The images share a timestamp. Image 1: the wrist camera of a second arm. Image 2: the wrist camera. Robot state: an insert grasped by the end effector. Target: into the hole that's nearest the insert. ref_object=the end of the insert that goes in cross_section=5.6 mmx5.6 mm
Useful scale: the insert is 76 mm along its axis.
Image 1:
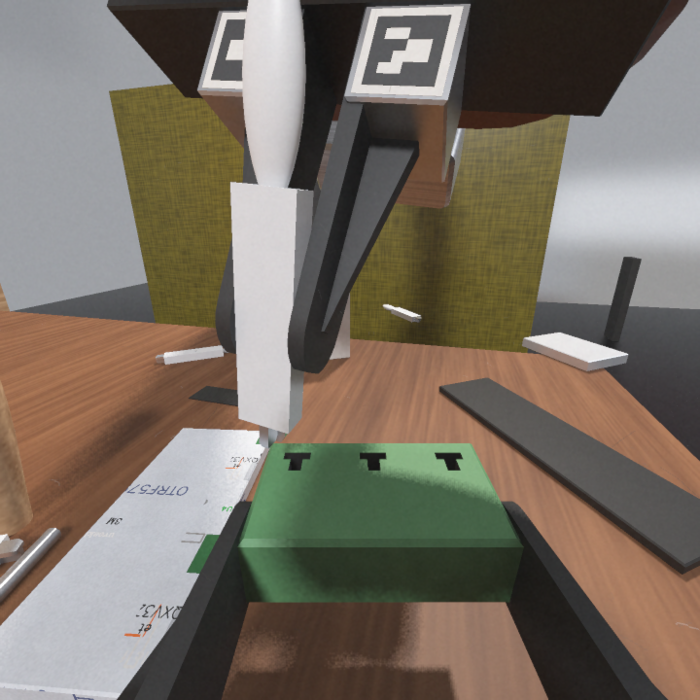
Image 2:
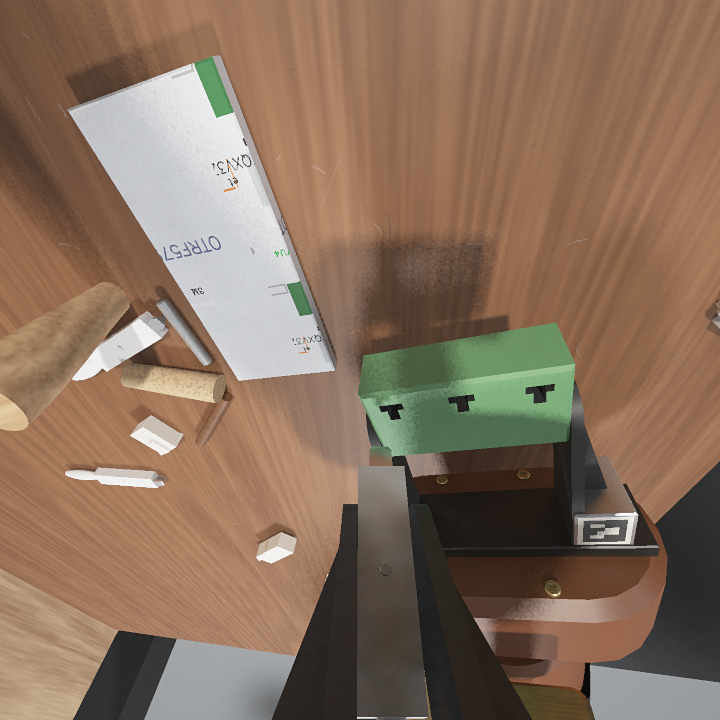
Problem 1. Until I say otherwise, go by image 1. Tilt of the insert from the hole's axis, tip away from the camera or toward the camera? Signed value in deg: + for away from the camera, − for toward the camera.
+3.3

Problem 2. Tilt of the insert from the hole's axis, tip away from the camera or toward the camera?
away

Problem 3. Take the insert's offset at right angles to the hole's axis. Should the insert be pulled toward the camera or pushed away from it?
pushed

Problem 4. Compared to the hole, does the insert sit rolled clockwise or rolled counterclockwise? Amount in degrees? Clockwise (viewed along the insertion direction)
clockwise, 18.6 deg

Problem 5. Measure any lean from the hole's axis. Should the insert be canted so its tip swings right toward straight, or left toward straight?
Right

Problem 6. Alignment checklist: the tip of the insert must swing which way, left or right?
right
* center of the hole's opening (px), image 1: [296, 461]
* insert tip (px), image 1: [270, 442]
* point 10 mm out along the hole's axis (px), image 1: [293, 425]
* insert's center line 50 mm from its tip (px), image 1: [272, 189]
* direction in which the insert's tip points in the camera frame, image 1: [-0.10, 0.91, 0.41]
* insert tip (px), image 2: [379, 450]
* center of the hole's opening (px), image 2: [393, 412]
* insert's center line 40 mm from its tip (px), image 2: [388, 639]
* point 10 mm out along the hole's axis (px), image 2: [391, 443]
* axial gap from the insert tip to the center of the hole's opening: 8.8 mm
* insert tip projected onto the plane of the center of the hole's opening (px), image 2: [381, 423]
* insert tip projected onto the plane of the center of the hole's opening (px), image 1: [273, 474]
